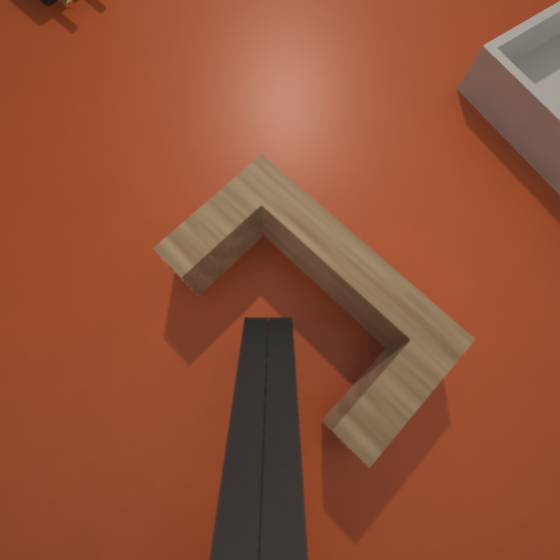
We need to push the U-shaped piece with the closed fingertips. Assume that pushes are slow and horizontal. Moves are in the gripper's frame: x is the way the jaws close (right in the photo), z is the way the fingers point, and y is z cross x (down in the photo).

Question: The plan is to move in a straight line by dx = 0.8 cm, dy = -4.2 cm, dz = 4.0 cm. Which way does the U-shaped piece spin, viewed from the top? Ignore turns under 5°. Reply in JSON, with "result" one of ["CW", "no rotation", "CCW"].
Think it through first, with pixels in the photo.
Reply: The push goes from (268, 340) to (289, 202).
In the photo, it goes mostly up.
The center of mass is at (319, 287).
The push's line passes left of the center of mass.
Pushing up, left of the center of mass, turns it clockwise.
Answer: {"result": "CW"}

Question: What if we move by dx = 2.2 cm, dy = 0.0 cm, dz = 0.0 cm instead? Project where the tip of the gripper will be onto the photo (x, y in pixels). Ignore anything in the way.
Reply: (327, 340)

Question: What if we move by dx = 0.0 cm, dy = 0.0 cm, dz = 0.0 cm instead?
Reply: (268, 340)
